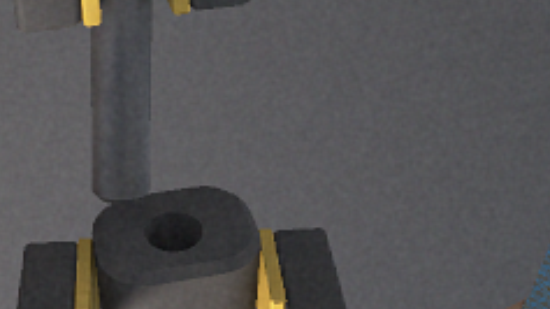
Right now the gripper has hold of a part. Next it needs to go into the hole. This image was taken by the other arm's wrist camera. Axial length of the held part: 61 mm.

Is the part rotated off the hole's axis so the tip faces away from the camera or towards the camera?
towards

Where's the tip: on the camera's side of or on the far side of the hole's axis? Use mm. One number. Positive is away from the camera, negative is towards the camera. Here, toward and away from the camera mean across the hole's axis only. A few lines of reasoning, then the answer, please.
Tip at (120, 196), hole at (173, 231)
Gap along the axis ≈ 8.4 mm
Pushed straight in, it lands at (123, 235)
Its miss has a component of 1.7 px towards the camera
Scale that way ≈ 4.13 px/mm
Offset = 1.7 / 4.13 = 0.4 mm
=> -0.4

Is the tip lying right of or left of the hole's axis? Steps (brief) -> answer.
Tip at (120, 196), hole at (173, 231)
Gap along the axis ≈ 8.4 mm
Pushed straight in, it lands at (123, 235)
Its miss has a component of 50.7 px left
Scale that way ≈ 6.06 px/mm
Offset = 50.7 / 6.06 = 8.4 mm
=> left

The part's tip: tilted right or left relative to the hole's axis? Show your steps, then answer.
Tip at (120, 196)
30 mm back along its center line: (121, 8)
If it were straight, that would be at (107, 31)
The difference has a component of 13.1 px right
At about 7.01 px/mm, that's 13.1 / 7.01 = 1.9 mm
Its back end leans asin(1.9 / 30) = 4° that way, so its tip points left
=> left
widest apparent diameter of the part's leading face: 42 px
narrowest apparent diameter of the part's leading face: 15 px
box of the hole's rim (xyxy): [144, 212, 203, 251]
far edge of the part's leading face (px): (120, 189)
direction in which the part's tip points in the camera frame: [-0.01, 0.91, 0.41]
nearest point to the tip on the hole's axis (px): (173, 192)
